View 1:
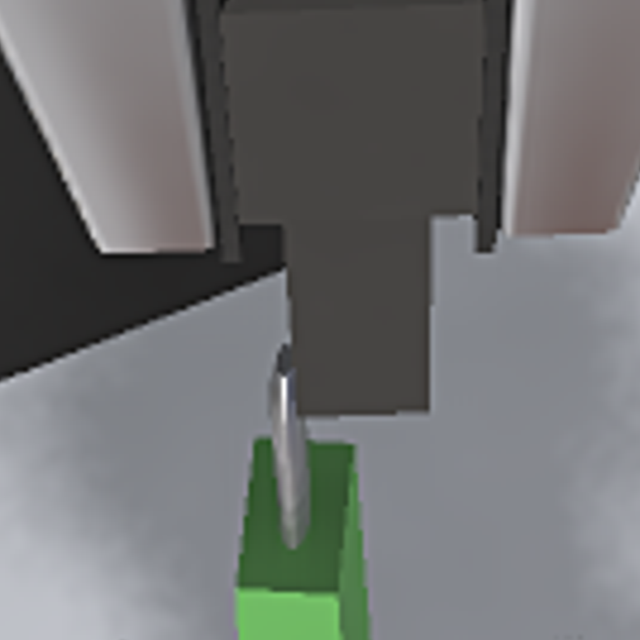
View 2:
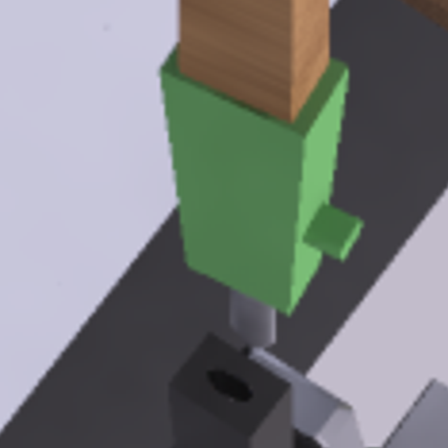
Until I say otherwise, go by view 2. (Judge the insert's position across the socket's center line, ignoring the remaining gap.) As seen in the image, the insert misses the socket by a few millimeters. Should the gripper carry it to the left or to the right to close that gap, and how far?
To the left, 1.9 mm
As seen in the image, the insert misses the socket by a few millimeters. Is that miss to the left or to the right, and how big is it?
To the right, 1.9 mm
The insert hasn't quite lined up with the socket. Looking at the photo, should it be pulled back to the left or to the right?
It should be pulled back to the left.
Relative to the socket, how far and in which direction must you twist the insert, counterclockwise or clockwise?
Twist it 7.3° clockwise.
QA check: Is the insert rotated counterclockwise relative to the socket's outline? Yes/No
Yes
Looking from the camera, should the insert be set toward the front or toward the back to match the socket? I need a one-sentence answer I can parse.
It should be set toward the front.
